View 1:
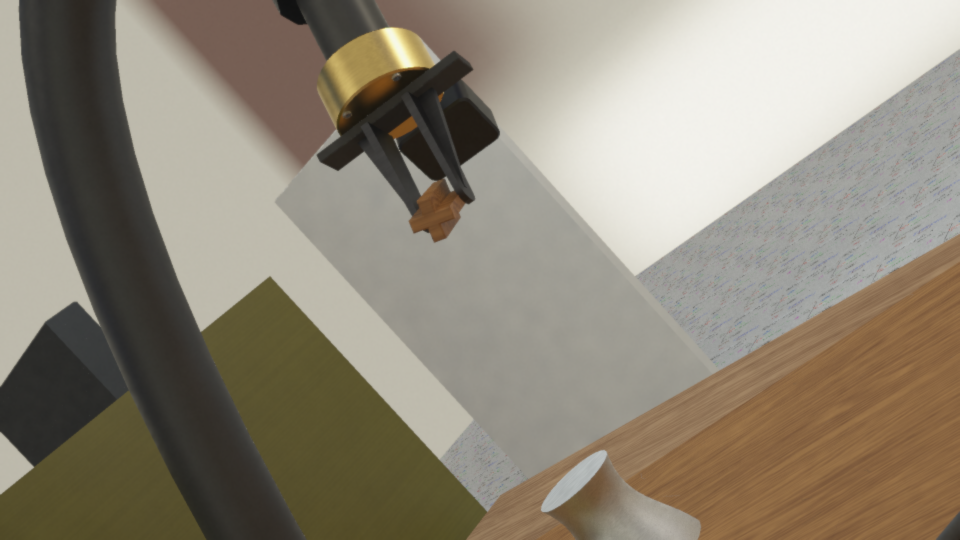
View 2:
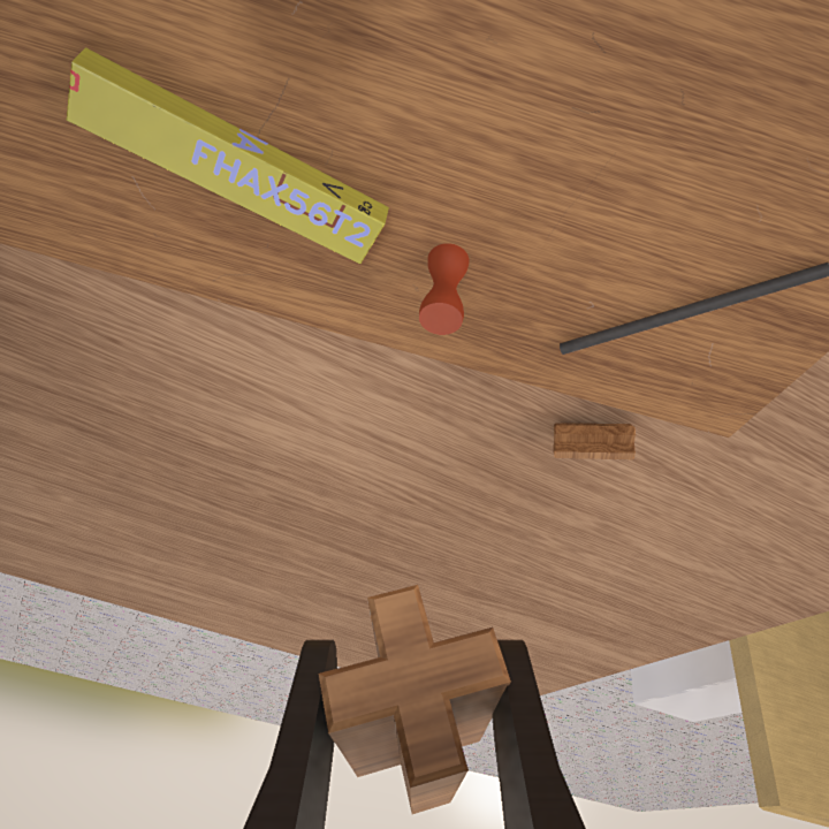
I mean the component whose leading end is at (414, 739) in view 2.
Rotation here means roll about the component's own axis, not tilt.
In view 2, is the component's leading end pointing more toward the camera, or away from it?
away
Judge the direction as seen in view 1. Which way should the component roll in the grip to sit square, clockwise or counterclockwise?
counterclockwise
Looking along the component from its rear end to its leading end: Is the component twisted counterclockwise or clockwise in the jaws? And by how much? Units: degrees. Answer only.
15° counterclockwise
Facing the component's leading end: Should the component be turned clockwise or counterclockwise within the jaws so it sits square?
counterclockwise
